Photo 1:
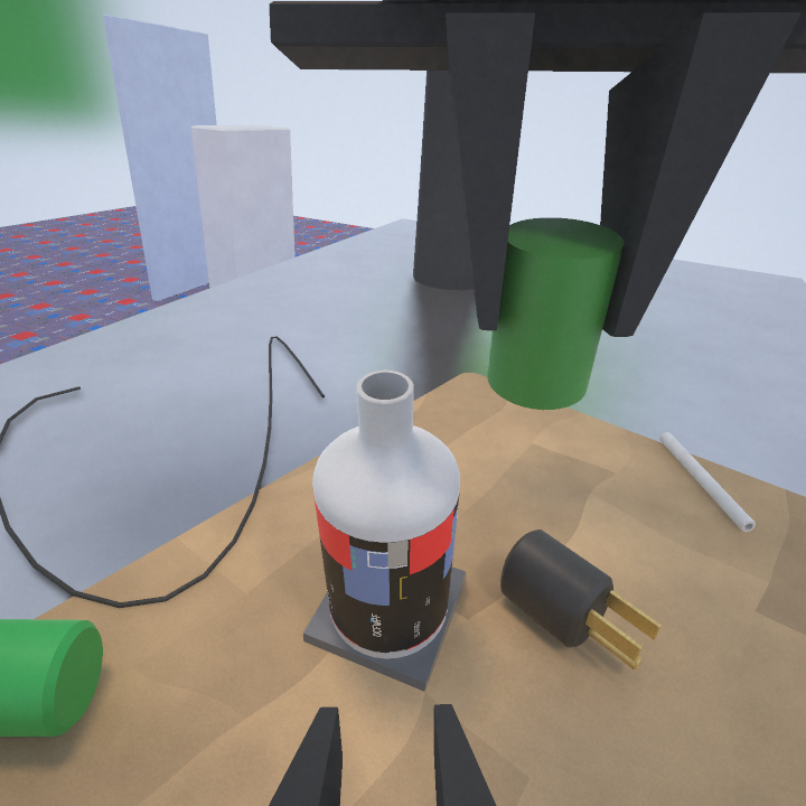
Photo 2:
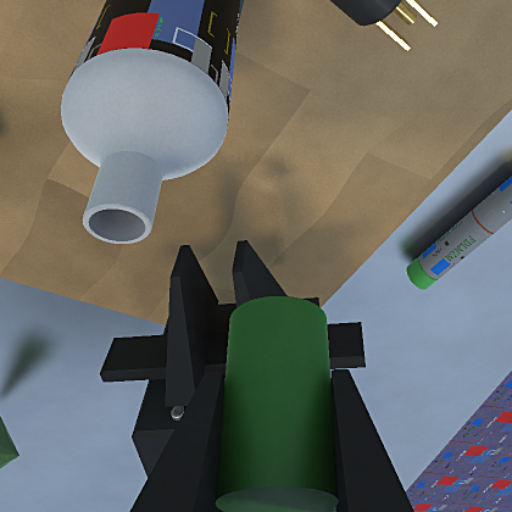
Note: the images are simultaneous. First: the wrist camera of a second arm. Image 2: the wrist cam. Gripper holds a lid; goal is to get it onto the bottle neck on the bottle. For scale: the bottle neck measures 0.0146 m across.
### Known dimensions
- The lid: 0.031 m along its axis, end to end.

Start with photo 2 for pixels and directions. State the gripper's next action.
Shift the lid 36.5 mm to the left and 7.7 mm toward the viewer. Then slide it straight on.
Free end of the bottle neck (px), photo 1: (385, 385)
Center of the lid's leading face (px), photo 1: (536, 380)
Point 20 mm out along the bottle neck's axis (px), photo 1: (383, 315)
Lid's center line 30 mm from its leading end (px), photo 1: (561, 241)
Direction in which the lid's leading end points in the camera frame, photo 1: [0.00, 0.80, 0.60]
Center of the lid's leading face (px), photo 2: (278, 319)
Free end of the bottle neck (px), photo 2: (117, 225)
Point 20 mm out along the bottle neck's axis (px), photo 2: (92, 318)
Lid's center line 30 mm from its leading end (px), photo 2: (277, 497)
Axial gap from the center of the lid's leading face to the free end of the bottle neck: 14.5 mm
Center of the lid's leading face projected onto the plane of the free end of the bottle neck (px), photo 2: (278, 257)
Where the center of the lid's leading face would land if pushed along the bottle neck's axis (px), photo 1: (526, 433)
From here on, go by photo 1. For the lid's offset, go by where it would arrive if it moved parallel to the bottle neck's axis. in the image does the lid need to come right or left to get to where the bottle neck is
left
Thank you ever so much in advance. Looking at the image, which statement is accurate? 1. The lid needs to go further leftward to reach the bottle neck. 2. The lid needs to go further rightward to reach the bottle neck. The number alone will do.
1
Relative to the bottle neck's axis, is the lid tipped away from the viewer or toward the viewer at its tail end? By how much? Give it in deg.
Away, 0.4 deg
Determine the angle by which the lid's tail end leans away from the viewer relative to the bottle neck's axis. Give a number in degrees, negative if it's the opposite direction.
0.4
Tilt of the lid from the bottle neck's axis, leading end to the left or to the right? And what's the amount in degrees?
Right, 0.6 deg
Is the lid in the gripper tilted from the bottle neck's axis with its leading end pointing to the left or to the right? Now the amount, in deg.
Right, 0.6 deg
